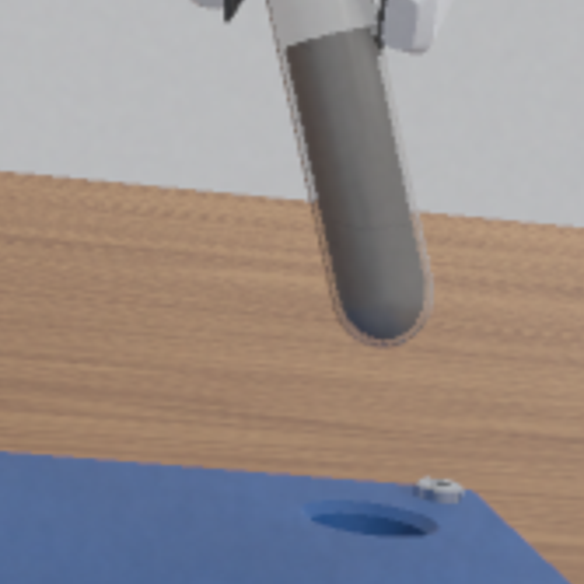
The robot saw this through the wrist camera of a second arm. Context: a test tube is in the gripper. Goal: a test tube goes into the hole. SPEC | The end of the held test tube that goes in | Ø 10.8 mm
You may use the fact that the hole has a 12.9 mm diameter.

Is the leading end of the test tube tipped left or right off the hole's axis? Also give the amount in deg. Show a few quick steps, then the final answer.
Leading end at [393, 345]
30 mm back along its center line: [332, 58]
If it were straight, that would be at [435, 51]
The difference has a component of 101.8 px left
At about 9.83 px/mm, that's 101.8 / 9.83 = 10.4 mm
Its top leans asin(10.4 / 30) = 20° that way, so its leading end points right
=> Right, 20°
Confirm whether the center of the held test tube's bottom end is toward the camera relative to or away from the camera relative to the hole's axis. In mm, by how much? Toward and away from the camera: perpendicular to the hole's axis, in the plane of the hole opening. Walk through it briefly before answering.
Leading end at [393, 345], hole at [369, 518]
Gap along the axis ≈ 18.9 mm
Pushed straight in, it lands at [368, 518]
Its miss has a component of 0.6 px toward the camera
Scale that way ≈ 2.13 px/mm
Offset = 0.6 / 2.13 = 0.3 mm
=> Toward, 0.3 mm
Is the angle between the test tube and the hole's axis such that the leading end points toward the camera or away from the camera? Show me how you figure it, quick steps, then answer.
If it were straight, the test tube would be seen about 81° from end-on
It's seen about 86° from end-on
Its top leans 86 - 81 = 5° away from the camera, so its leading end points toward the camera
=> Toward
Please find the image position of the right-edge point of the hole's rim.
[428, 526]
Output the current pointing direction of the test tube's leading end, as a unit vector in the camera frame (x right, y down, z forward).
[0.23, 0.95, 0.20]
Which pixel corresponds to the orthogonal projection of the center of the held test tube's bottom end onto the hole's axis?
[394, 345]
